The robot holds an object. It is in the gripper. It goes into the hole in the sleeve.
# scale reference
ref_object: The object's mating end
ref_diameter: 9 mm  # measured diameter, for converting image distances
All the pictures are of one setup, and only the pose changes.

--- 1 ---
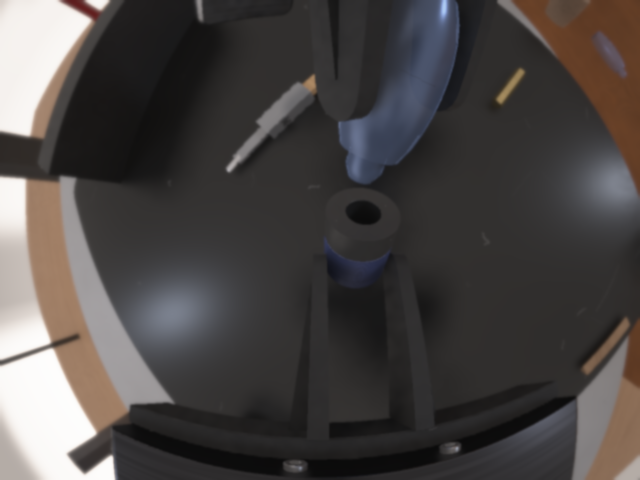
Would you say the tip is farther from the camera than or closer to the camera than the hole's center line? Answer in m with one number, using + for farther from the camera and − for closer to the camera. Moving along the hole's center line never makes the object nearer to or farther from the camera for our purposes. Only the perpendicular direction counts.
+0.0009
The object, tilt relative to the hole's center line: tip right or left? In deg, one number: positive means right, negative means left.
-11

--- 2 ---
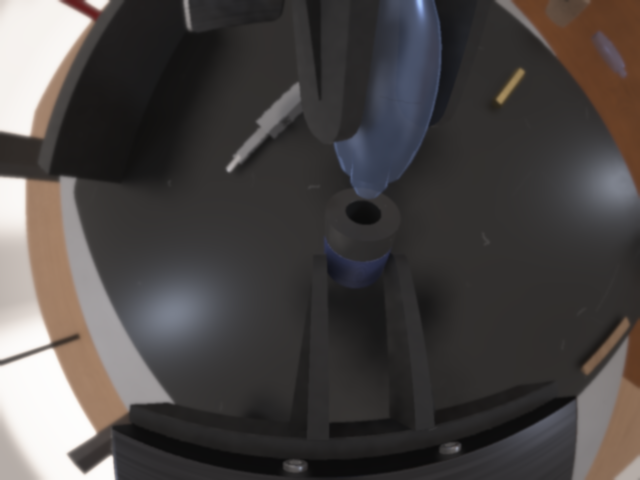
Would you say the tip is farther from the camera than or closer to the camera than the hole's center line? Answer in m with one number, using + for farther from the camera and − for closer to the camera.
0.0000
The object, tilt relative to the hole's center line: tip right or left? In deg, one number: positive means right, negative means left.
0

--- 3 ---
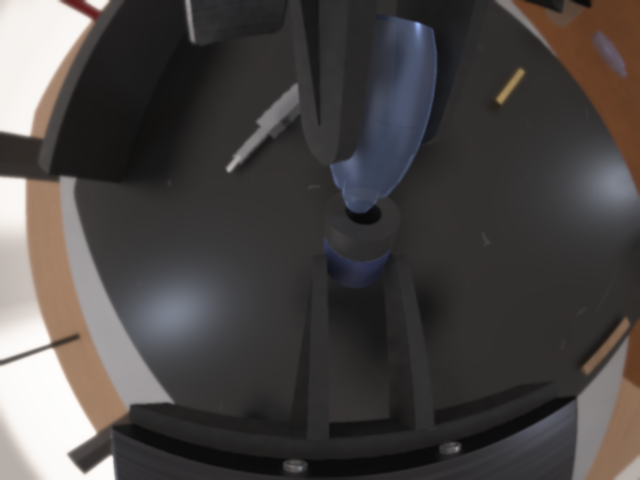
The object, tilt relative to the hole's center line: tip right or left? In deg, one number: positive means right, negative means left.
-4

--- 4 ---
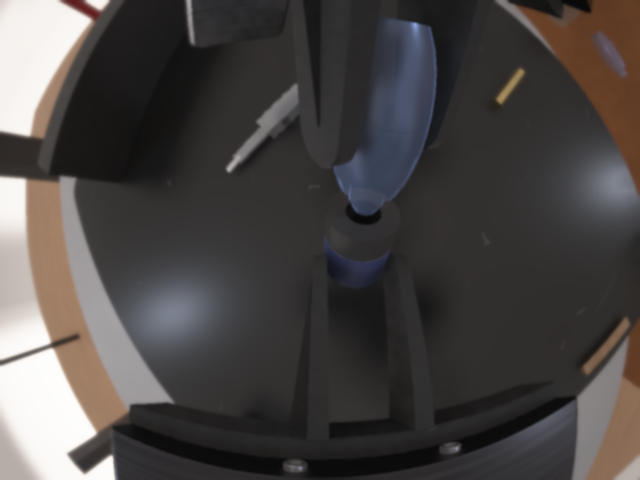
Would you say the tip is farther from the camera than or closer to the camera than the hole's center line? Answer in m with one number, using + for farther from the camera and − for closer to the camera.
-0.0001
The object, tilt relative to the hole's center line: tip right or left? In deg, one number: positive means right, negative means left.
0

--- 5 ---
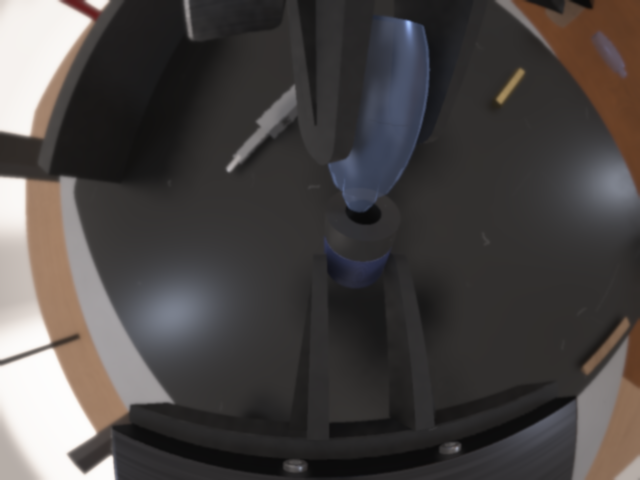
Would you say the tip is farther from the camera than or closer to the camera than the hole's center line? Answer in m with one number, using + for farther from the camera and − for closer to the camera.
+0.0005
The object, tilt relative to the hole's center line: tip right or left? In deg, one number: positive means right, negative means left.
-1

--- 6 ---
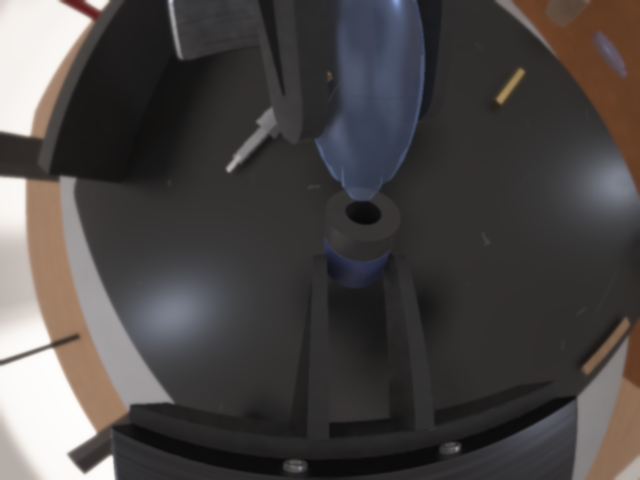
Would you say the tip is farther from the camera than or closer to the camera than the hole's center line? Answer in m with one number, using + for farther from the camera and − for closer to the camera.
-0.0033
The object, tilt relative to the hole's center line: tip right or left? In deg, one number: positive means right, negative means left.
+5

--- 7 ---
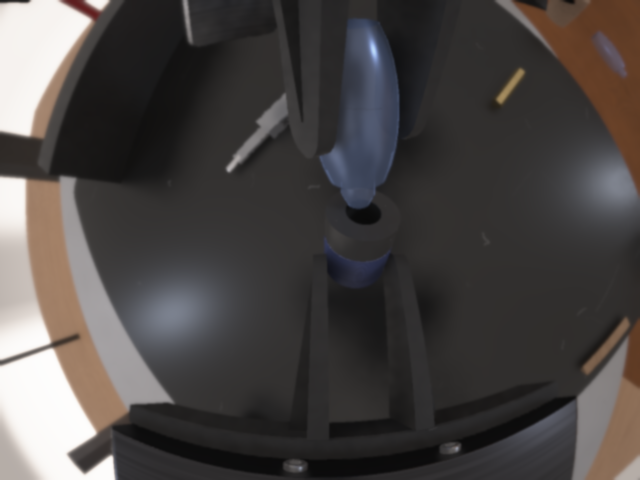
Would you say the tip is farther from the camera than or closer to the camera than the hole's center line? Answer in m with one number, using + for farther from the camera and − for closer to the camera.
+0.0023
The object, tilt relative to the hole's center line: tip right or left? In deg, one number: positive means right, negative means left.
+9

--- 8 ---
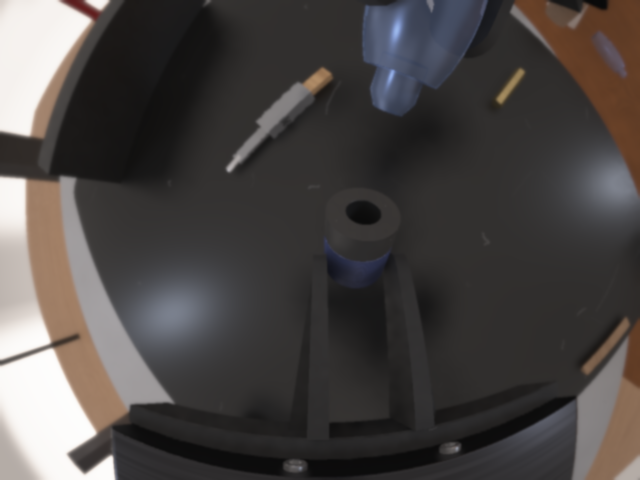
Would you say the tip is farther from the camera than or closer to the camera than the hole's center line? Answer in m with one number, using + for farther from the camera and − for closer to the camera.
-0.0016
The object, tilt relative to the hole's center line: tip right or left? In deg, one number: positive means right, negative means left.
-11
